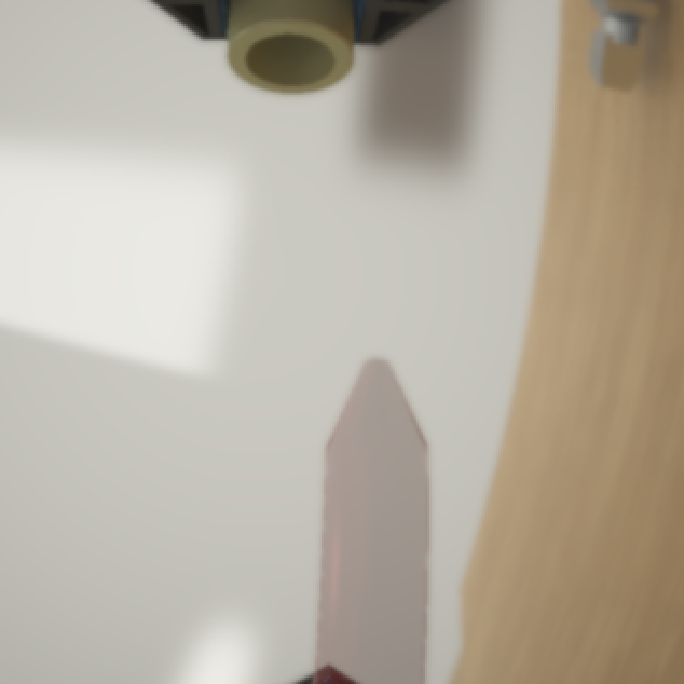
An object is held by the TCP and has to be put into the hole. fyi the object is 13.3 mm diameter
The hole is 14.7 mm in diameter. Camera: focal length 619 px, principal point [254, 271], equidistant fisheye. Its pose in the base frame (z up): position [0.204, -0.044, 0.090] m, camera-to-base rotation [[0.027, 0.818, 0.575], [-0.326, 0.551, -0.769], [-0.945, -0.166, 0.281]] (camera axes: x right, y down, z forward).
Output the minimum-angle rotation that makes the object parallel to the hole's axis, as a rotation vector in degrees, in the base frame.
[0, -3, -11]
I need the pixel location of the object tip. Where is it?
[376, 361]
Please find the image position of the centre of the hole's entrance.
[290, 61]
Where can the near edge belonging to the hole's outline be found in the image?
[287, 33]
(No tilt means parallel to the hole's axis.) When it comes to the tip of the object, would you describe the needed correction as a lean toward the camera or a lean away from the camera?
Toward
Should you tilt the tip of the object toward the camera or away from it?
toward
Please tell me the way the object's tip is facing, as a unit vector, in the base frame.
[-0.45, -0.87, 0.22]
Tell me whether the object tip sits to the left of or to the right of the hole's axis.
right
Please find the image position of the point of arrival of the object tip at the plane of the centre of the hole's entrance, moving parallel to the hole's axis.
[370, 63]
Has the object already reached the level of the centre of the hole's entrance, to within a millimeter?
no
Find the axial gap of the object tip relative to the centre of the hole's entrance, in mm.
47.8
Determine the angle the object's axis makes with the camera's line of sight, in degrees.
70
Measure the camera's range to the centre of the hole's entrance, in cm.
10.2 cm
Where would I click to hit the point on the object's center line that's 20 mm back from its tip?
[375, 510]
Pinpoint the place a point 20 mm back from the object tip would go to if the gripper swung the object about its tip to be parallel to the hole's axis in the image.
[372, 511]
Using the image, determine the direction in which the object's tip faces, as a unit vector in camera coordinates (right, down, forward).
[0.06, -0.88, 0.47]
